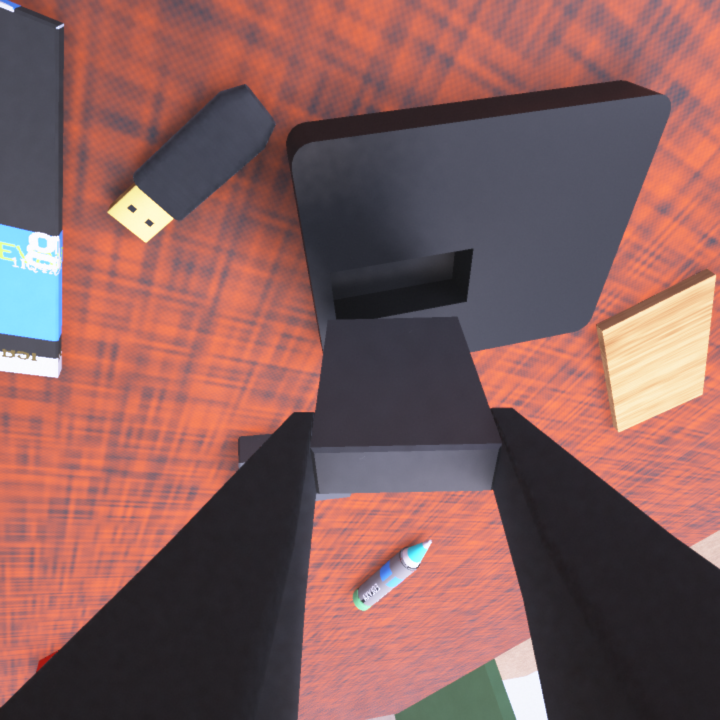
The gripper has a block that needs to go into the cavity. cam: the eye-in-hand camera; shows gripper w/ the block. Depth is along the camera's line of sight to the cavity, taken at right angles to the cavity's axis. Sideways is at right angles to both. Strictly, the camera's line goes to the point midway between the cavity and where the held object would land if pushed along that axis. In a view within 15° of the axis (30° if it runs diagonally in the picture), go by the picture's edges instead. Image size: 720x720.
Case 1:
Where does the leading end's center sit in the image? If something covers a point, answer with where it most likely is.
(392, 337)

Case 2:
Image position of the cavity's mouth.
(403, 288)

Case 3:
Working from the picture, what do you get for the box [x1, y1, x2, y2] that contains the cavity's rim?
[329, 248, 473, 325]

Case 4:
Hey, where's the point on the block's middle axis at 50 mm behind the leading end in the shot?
(403, 456)

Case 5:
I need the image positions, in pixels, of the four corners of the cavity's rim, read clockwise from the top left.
(329, 273), (473, 248), (466, 301), (336, 325)

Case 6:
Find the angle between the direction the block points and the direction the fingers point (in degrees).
0.0°

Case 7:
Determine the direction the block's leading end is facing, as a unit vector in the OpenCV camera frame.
[0.00, -0.57, 0.82]

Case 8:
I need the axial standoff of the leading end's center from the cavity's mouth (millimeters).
13.0 mm

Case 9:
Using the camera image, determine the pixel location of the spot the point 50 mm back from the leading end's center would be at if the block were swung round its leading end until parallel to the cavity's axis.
(446, 473)

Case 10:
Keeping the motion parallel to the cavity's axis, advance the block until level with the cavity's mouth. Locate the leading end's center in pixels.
(382, 312)

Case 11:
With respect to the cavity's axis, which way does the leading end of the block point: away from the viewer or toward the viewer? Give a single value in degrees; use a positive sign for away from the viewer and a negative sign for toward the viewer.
13.2

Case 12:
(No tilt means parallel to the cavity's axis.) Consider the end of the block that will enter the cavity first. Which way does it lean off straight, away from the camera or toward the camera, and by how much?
Away from the camera, 13.2°

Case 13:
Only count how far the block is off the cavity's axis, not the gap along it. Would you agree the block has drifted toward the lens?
No

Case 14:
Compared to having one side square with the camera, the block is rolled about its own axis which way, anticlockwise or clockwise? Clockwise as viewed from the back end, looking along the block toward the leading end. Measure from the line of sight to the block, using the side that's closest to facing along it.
Clockwise

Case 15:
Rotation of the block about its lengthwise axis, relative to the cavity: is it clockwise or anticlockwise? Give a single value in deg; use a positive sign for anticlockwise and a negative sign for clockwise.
-2.8

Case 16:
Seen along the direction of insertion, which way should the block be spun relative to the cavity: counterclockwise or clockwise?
It should be spun counterclockwise.

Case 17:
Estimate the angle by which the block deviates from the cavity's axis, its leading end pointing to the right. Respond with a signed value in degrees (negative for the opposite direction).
7.8

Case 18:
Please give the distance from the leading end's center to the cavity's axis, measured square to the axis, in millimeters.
10.8 mm
